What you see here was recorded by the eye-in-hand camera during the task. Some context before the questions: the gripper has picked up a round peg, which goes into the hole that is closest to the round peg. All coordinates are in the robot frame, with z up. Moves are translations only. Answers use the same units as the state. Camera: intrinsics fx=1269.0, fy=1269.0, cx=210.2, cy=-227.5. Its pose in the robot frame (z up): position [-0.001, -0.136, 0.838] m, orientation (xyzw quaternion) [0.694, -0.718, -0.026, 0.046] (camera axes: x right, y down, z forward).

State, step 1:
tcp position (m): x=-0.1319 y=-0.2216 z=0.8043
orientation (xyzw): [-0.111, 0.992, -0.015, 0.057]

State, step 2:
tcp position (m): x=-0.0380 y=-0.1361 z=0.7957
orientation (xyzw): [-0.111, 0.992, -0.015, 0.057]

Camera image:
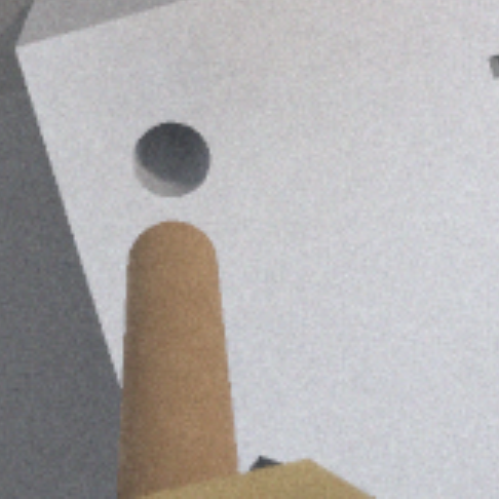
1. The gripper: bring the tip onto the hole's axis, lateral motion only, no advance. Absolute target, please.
x=-0.0380 y=-0.1360 z=0.7957
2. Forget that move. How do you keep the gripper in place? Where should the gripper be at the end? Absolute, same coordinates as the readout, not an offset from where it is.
x=-0.0380 y=-0.1361 z=0.7957
